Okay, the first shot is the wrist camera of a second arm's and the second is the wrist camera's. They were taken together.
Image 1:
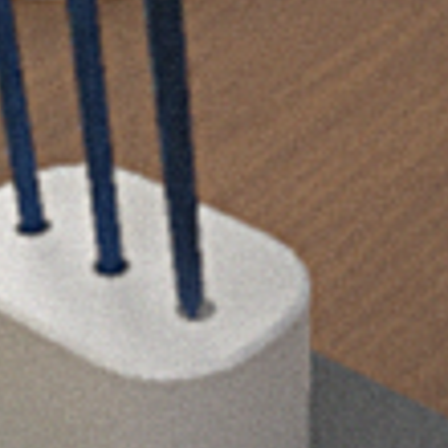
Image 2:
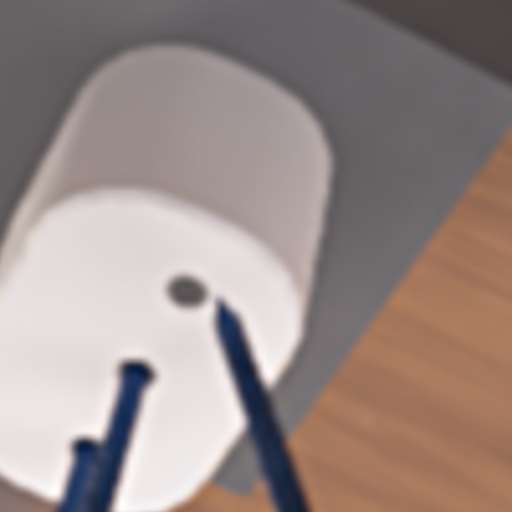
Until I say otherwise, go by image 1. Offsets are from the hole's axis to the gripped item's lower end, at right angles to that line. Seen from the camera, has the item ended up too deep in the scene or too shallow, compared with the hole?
Too shallow
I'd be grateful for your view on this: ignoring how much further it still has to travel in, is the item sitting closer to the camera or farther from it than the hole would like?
closer
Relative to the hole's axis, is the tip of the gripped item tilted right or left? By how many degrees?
right, 1°
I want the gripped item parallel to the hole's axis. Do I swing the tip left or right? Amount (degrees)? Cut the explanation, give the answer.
left, 1°
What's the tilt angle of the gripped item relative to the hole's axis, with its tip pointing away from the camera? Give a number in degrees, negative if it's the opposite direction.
+20
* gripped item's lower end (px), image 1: (192, 319)
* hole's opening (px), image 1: (195, 308)
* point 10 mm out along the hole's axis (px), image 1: (190, 230)
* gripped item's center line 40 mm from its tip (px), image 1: (166, 42)
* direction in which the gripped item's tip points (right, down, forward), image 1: [-0.01, 0.41, 0.91]
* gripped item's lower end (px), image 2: (218, 297)
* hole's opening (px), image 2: (187, 292)
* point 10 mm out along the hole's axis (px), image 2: (170, 356)
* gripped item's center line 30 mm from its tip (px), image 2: (283, 483)
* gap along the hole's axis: 1.2 mm
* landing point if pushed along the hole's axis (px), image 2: (220, 290)
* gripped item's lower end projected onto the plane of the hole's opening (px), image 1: (193, 328)
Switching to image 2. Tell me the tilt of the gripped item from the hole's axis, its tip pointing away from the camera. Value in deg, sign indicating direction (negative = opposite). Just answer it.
+9
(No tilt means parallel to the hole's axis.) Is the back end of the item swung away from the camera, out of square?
No
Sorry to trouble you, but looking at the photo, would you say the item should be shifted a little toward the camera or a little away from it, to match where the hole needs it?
away
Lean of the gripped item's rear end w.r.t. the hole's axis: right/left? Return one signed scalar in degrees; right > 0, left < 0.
+18
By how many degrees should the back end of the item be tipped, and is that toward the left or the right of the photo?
18°, toward the left.
